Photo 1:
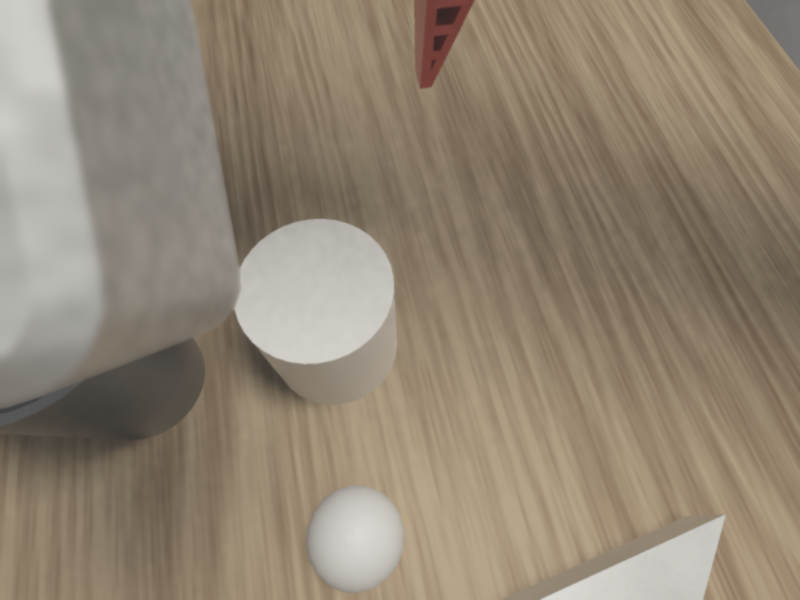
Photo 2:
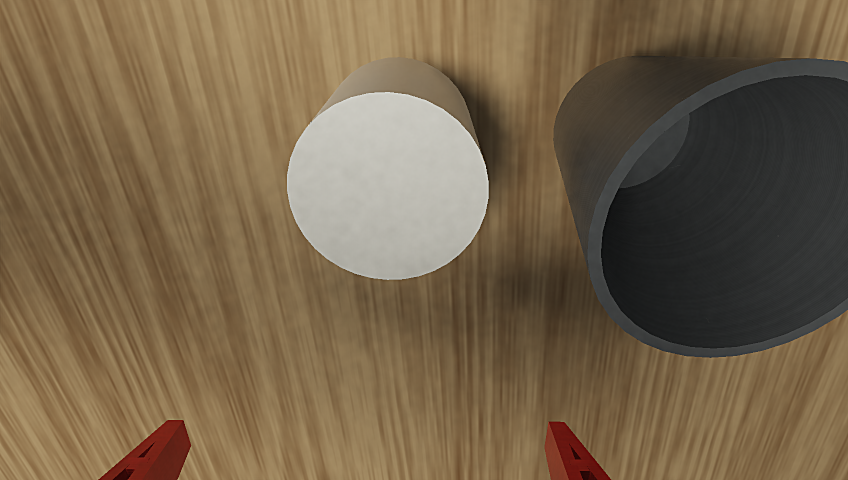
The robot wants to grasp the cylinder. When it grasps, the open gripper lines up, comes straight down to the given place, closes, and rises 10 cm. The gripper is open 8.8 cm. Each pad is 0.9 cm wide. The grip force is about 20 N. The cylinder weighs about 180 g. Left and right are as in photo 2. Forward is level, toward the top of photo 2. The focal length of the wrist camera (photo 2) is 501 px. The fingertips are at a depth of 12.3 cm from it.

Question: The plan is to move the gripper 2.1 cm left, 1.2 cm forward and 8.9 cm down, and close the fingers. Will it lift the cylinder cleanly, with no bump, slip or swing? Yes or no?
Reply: No
